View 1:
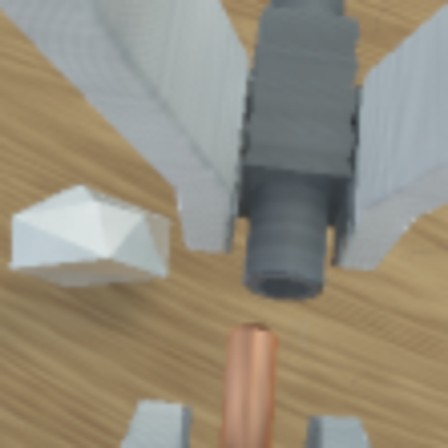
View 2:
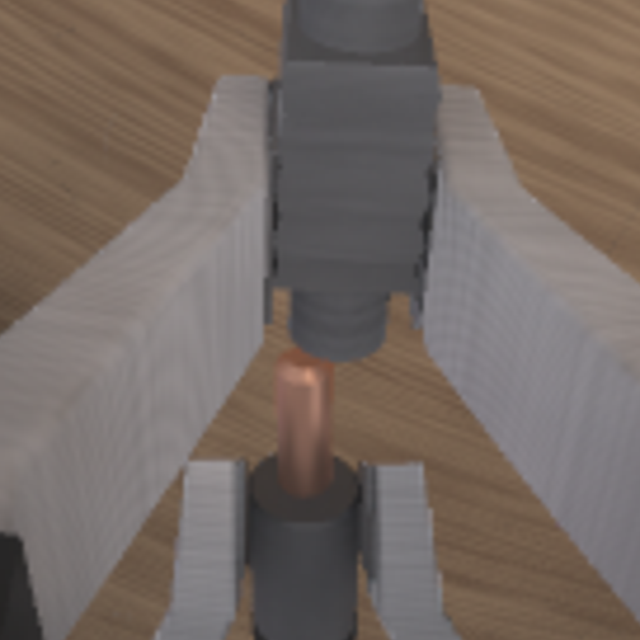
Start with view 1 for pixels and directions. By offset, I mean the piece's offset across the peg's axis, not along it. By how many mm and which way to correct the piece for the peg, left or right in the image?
3.6 mm left

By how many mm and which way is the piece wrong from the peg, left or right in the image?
3.6 mm right
